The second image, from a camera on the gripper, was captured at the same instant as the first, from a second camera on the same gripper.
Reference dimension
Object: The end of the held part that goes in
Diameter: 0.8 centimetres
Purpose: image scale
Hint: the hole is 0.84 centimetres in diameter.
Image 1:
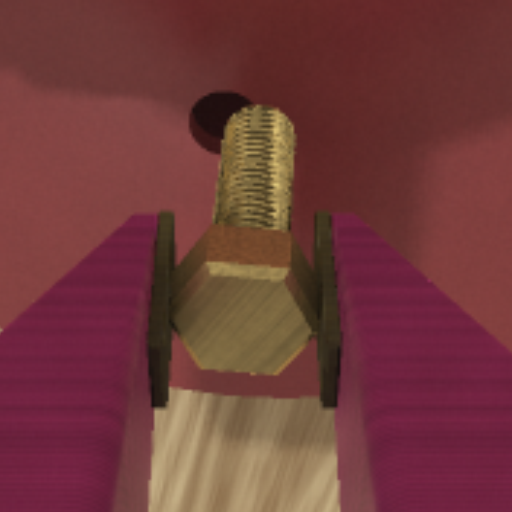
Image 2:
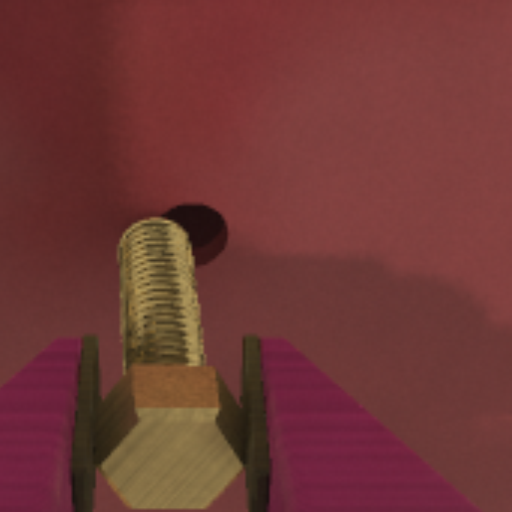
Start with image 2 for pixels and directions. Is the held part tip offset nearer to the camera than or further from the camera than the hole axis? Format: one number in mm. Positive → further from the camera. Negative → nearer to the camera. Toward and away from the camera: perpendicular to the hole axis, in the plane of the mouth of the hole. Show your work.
Image 2: tip at [154, 246], hole at [190, 236]
Image 1: tip at [259, 134], hole at [225, 124]
Let g be the gap along the axis, d the offset away from image 2's camera, and s the offset to the right in image 2
s ≈ -4.0 mm
In image 2 it looks 0.6 mm out along the axis: 0.55 g + 0.83 d + 0.02 s = 0.6
In image 1 it looks 0.5 mm out along the axis: 0.51 g - 0.84 d + 0.2 s = 0.5
Solving: g = 1.9 mm, d = -0.4 mm
So: -0.4
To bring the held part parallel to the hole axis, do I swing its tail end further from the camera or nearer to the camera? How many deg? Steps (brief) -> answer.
If it were straight, the held part would be seen about 34° from end-on
It's seen about 34° from end-on
Its tail end leans 34 - 34 = 0°
So: 0°
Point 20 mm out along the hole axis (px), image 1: [210, 226]
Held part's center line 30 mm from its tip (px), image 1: [244, 300]
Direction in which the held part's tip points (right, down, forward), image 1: [0.06, -0.63, 0.78]
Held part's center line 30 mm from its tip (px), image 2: [170, 437]
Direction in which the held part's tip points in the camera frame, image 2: [-0.06, -0.69, 0.72]
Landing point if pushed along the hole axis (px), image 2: [153, 237]
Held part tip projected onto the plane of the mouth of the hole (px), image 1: [260, 125]
